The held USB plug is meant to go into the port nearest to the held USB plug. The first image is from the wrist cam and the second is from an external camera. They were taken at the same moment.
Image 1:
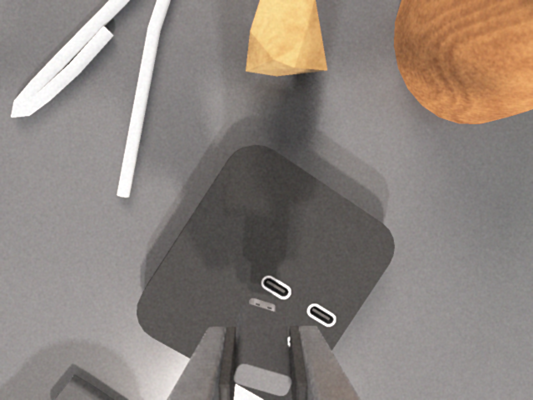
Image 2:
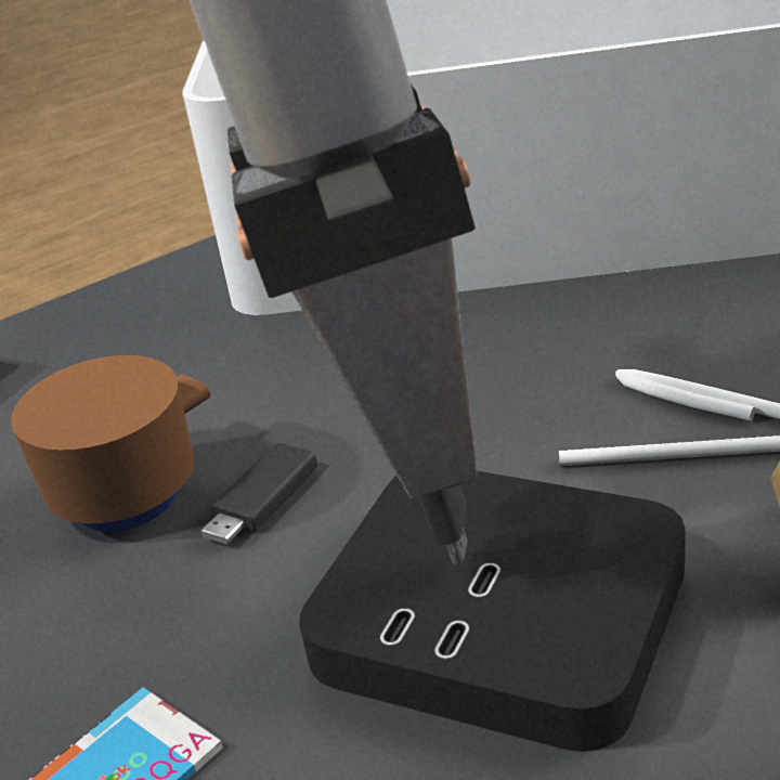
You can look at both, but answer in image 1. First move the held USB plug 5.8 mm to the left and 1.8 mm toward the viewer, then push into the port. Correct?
No. That move goes the wrong way. Tilt the held USB plug's rear end 8 degrees to the right and 6 degrees toward the viewer, pivoting on its tip. Roll it 15 degrees clockwise, as seen from its rear end. Move the held USB plug 5.8 mm to the right and 1.8 mm toward the viewer. Then push it straight in.
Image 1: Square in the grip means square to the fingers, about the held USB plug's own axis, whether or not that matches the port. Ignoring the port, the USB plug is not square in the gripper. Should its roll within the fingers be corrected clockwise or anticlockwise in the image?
Anticlockwise
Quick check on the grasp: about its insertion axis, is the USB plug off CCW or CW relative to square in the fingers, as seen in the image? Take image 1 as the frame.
CW
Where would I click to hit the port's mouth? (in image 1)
(276, 287)
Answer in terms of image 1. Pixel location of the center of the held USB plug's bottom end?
(262, 304)
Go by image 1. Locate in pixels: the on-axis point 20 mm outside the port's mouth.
(286, 311)
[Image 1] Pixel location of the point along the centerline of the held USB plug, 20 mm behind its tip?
(262, 342)
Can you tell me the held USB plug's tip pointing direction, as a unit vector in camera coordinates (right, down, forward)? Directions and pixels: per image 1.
[-0.01, -0.25, 0.97]
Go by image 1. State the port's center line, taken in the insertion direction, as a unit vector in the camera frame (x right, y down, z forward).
[-0.12, -0.11, 0.99]
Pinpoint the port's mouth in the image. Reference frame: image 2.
(484, 579)
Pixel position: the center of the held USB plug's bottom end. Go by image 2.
(460, 552)
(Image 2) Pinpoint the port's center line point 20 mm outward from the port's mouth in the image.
(475, 503)
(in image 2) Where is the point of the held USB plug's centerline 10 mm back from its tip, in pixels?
(447, 513)
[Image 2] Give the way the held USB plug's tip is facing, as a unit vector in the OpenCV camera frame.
[0.28, 0.84, 0.45]
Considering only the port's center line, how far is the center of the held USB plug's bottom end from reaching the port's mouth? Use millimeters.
4.3 mm
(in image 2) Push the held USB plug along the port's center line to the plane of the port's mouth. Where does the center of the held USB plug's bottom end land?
(462, 567)
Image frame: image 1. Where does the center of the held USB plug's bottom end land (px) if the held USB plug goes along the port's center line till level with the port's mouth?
(260, 299)
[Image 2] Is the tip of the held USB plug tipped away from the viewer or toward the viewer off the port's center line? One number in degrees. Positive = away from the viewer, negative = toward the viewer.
-5
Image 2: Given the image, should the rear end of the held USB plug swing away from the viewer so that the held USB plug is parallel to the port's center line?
no
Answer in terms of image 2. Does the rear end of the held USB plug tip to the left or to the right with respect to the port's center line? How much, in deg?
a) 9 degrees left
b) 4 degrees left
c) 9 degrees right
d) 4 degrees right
a
